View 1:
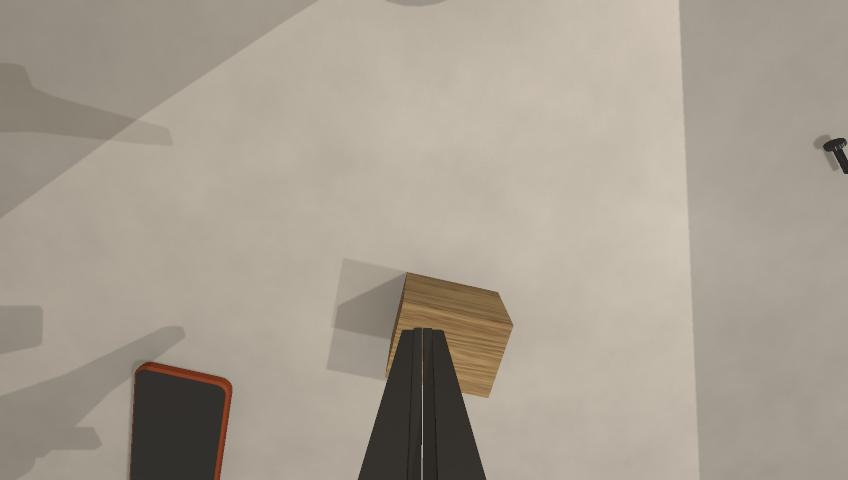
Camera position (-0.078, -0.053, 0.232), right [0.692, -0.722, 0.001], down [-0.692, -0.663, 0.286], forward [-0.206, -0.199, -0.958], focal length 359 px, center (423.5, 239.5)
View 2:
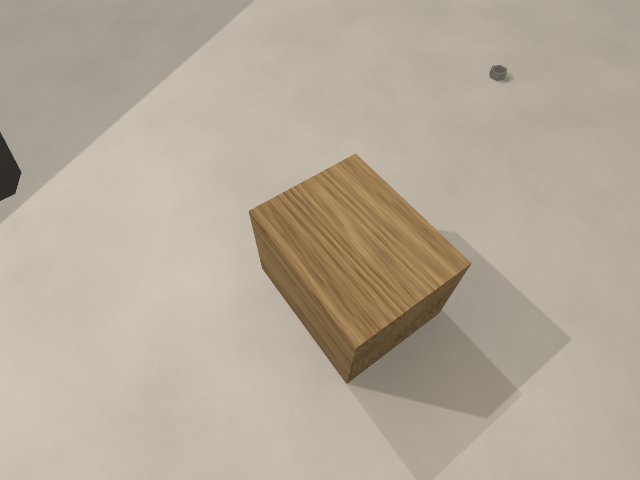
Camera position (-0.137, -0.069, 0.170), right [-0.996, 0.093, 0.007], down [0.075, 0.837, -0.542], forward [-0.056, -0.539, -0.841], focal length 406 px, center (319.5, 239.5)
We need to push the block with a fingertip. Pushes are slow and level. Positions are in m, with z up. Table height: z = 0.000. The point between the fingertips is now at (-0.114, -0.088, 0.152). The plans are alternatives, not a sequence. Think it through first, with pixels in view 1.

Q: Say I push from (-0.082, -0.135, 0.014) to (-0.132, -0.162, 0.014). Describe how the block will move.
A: Center of mass: (445, 331)
Path: (514, 232) to (484, 310)
Looking along the push, its line passes 0.023 m left of the center of mass.
Pushing on the left turns it clockwise.
Answer: It slides, and turns clockwise by about 20° (seen from above).

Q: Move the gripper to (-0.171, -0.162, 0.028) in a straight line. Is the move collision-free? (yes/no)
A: Path of the gripper's tip: (422, 340) to (445, 360)
Height above the table: 0.152 m to 0.028 m
After 0.133 m, a finger hits the block at (444, 364).
Answer: no

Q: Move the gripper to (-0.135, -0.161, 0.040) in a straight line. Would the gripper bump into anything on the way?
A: Path of the gripper's tip: (422, 340) to (487, 333)
Height above the table: 0.152 m to 0.040 m
After 0.128 m, a finger hits the block at (486, 339).
Answer: Yes.
